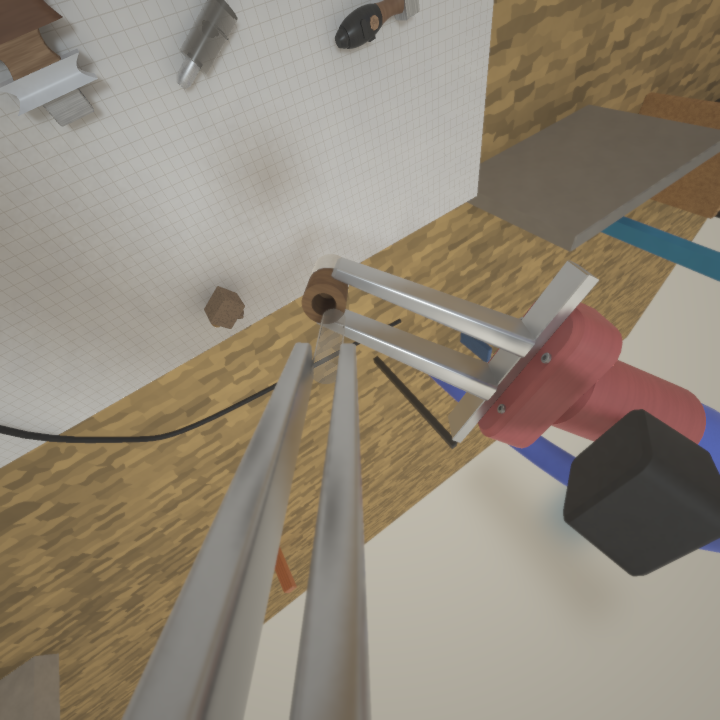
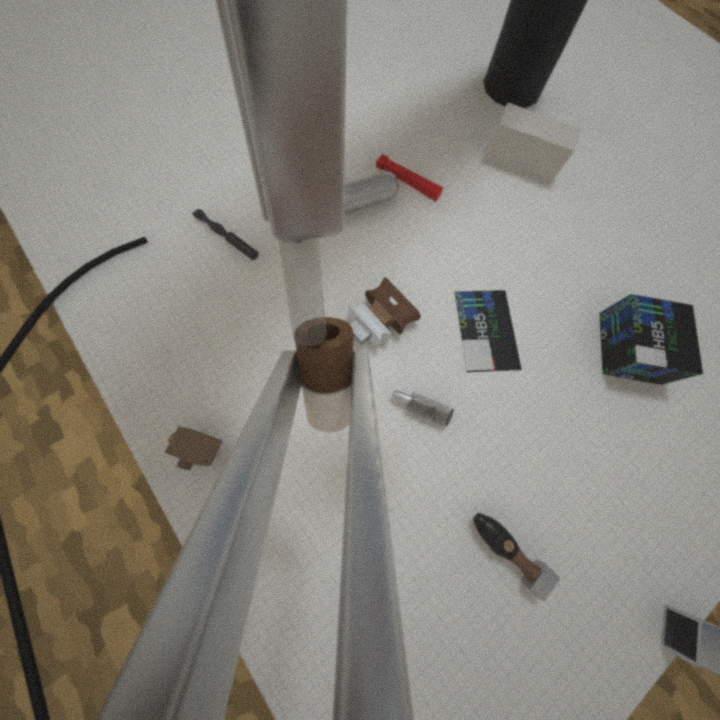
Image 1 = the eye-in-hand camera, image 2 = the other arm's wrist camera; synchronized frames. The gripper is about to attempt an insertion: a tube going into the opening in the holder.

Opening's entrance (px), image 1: [323, 304]
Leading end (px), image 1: [334, 318]
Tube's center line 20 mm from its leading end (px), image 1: [330, 342]
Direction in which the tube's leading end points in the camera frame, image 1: [0.00, -0.57, 0.82]
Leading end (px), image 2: [309, 337]
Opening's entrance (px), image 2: [323, 331]
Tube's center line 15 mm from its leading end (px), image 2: [304, 293]
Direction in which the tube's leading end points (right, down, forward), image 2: [0.00, 0.80, 0.61]
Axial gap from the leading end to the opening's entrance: 1.8 mm
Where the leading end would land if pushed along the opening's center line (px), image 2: [310, 342]
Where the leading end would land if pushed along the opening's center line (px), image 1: [334, 316]
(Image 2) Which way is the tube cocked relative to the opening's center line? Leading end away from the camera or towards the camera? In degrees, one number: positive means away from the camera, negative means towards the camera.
0
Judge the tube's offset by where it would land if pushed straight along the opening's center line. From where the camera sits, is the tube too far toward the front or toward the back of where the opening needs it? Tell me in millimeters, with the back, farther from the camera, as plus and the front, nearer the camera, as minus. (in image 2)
-5.4 mm
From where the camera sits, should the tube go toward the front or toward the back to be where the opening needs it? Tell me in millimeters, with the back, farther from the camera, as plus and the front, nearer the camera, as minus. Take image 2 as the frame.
+5.4 mm
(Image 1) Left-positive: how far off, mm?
-5.6 mm
